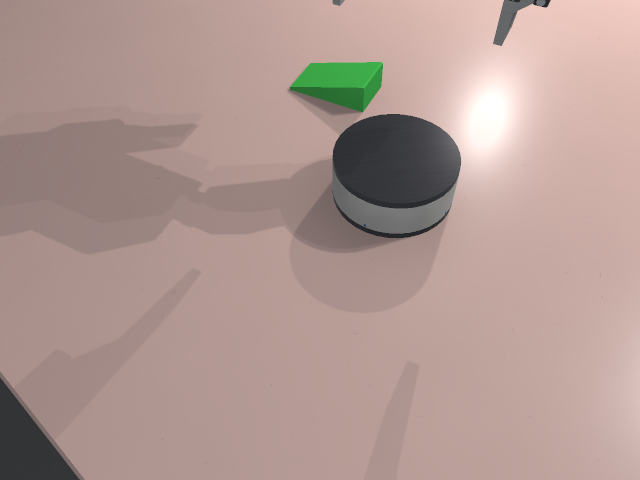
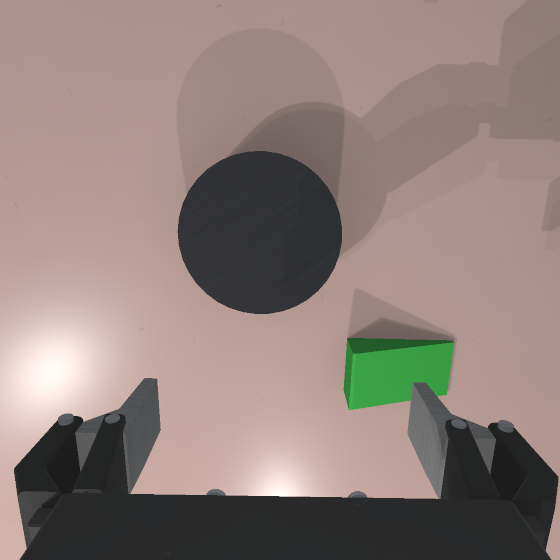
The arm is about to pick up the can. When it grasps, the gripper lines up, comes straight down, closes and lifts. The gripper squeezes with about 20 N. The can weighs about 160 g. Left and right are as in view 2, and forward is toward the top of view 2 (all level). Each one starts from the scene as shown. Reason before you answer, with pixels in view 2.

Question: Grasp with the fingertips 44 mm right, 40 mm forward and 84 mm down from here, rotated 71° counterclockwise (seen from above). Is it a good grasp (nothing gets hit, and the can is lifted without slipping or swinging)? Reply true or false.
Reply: Open fingertips: (330, 341) and (399, 176)
Their height above the table: 18 mm
Way in: clear.
Between the pads: nothing. They close 5 mm to the side of it.
Answer: false

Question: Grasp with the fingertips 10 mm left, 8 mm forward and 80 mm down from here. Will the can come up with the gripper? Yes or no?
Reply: Open fingertips: (179, 316) and (354, 319)
Their height above the table: 22 mm
Way in: clear.
The fingers overlap it by 13 mm from their tips.
They only catch its edge, so the first finger pushes it aside.
Answer: No

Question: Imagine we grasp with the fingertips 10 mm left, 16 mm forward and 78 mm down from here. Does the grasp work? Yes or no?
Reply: Open fingertips: (176, 304) and (355, 307)
Their height above the table: 24 mm
Way in: clear.
The fingers overlap it by 11 mm from their tips.
They meet a corner or a slope.
That's too steep for friction to hold.
Answer: No

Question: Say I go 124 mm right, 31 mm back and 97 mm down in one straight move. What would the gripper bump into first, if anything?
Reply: Path of the gripper's tip: (284, 406) to (478, 367)
Height above the table: 102 mm to 5 mm
After 133 mm, a finger hits the wedge at (364, 353).
Answer: The wedge

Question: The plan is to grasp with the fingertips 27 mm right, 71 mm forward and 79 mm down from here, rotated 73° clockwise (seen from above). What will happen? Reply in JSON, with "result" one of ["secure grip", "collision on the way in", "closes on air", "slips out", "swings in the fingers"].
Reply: Open fingertips: (311, 111) and (357, 295)
Their height above the table: 23 mm
Way in: clear.
The fingers overlap it by 12 mm from their tips.
They meet a corner or a slope.
That's too steep for friction to hold.
Answer: {"result": "slips out"}

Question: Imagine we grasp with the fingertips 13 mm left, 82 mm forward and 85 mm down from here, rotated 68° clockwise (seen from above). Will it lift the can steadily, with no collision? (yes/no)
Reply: Open fingertips: (222, 93) and (292, 271)
Their height above the table: 17 mm
Way in: a finger hits the can at (314, 272).
Answer: no

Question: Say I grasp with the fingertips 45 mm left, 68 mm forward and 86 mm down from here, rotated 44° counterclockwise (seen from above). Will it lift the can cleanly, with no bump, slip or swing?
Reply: Open fingertips: (141, 273) and (268, 147)
Their height above the table: 16 mm
Way in: a finger hits the can at (283, 163).
Answer: No.

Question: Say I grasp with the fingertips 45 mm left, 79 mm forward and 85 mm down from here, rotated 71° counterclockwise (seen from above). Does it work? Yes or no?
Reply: Open fingertips: (176, 276) and (230, 97)
Their height above the table: 17 mm
Way in: clear.
The fingers overlap it by 18 mm from their tips.
They meet a corner or a slope.
That's too steep for friction to hold.
Answer: No
